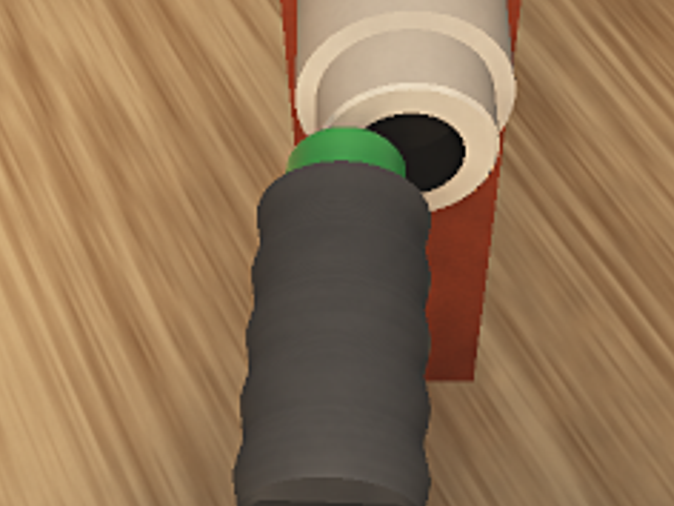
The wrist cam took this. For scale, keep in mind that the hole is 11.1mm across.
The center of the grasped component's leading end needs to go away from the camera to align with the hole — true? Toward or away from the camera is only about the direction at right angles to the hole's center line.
Yes
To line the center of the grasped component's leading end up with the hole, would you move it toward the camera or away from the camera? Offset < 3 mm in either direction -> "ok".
Away
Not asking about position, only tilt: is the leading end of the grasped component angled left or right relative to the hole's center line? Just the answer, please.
Right
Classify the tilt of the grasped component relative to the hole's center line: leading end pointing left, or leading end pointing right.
Right
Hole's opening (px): (407, 156)
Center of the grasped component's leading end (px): (346, 167)
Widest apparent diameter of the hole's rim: 116 px
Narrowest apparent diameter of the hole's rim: 82 px
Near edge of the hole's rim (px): (407, 113)
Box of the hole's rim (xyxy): [349, 113, 465, 195]
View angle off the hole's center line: 47 degrees
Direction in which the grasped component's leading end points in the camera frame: [0.04, -0.89, 0.45]
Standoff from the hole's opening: 5 mm
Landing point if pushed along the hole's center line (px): (345, 127)
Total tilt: 3 degrees
